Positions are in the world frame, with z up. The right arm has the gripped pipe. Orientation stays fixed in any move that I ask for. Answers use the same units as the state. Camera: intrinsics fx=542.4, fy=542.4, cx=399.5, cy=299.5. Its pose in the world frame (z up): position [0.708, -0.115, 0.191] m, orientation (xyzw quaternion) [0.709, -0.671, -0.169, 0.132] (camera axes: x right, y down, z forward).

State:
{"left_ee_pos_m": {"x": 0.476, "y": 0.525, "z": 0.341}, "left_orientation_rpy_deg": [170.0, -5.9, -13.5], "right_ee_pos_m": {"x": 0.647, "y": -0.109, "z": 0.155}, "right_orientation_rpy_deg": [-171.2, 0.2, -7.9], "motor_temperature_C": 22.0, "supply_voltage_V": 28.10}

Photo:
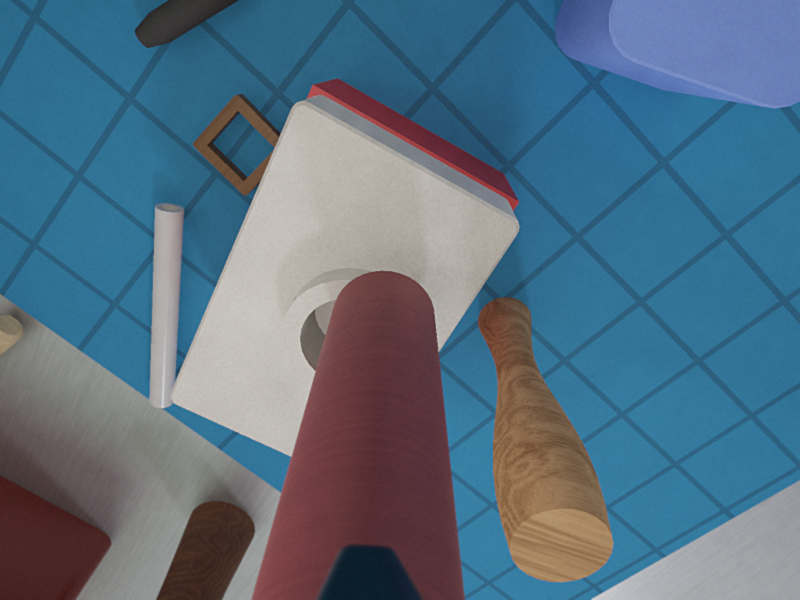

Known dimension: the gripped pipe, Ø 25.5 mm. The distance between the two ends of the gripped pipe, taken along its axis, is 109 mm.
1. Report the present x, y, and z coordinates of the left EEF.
{"x": 0.476, "y": 0.525, "z": 0.341}
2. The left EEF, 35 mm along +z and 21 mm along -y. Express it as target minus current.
{"x": 0.000, "y": -0.021, "z": 0.035}
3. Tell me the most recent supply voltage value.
28.10 V
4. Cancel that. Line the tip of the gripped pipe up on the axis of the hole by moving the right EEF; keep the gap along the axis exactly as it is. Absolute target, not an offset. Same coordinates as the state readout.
{"x": 0.638, "y": -0.100, "z": 0.155}
